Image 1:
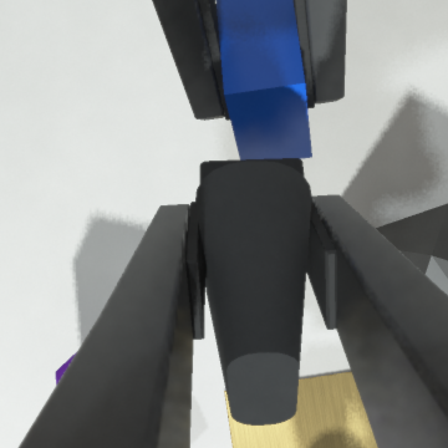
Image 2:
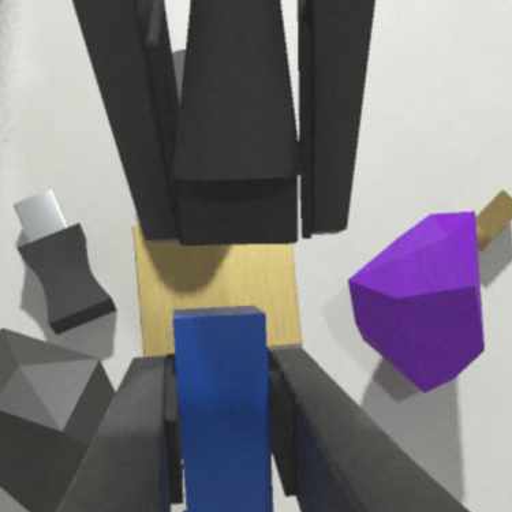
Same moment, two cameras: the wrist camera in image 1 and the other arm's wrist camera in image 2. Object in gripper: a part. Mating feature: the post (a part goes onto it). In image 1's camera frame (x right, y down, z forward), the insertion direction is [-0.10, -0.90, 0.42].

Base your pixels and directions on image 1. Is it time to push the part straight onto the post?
Not yet. Tilt the part's rear end 8° away from the viewer, pivoting on its leading end. Twist it 7° anticlockwise, as seen from its rear end. Move the part 5 mm to the right and 8 mm toward the viewer. Then slide it straight on.
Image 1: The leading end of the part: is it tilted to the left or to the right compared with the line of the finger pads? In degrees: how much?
right, 2°
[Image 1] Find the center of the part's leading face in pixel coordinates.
[252, 206]
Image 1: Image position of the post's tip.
[271, 128]
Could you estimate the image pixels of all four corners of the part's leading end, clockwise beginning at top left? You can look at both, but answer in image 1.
[199, 160], [303, 156], [298, 246], [208, 250]
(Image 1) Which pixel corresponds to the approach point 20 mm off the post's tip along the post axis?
[281, 213]
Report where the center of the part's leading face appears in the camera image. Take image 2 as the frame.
[243, 234]
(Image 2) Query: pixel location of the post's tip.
[216, 311]
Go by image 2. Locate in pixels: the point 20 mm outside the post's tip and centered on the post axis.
[209, 187]
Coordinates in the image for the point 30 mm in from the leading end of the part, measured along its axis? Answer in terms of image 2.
[239, 41]
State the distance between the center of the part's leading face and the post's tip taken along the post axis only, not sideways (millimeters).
13 mm
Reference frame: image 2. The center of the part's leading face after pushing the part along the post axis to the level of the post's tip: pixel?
[246, 306]
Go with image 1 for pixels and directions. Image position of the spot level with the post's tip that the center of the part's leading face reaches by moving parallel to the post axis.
[247, 156]
